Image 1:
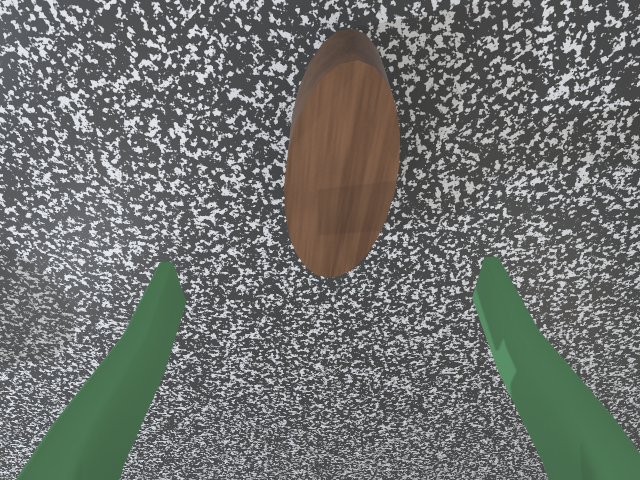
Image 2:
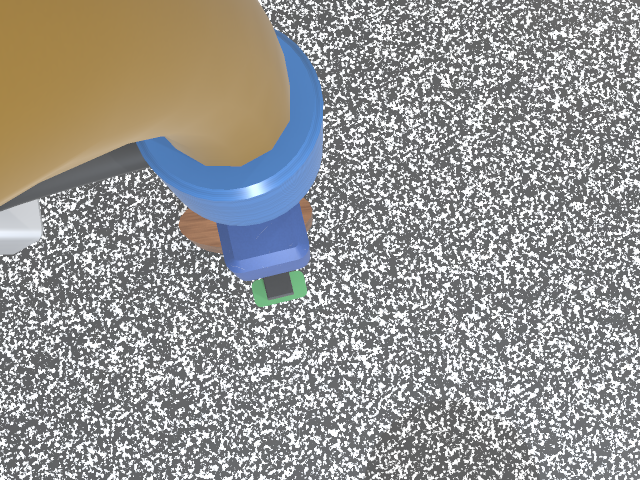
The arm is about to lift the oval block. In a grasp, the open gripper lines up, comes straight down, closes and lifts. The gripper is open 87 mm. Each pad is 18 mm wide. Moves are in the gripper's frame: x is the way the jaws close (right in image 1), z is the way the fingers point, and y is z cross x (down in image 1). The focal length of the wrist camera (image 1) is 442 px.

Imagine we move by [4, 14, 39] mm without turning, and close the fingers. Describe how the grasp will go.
It's held firmly, and lifts cleanly.
